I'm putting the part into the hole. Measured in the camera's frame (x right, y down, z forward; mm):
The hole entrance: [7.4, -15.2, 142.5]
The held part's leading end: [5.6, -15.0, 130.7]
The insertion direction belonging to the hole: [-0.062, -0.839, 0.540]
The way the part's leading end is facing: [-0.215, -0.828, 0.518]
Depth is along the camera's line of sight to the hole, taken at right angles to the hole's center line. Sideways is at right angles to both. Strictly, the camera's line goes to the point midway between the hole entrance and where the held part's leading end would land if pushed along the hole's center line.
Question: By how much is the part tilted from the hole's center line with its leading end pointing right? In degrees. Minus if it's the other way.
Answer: -9
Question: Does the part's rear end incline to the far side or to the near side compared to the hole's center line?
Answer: far side
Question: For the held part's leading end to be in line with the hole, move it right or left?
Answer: right
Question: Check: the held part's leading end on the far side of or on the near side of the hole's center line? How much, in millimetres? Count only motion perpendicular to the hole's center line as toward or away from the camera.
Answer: 9.9 mm to the near side
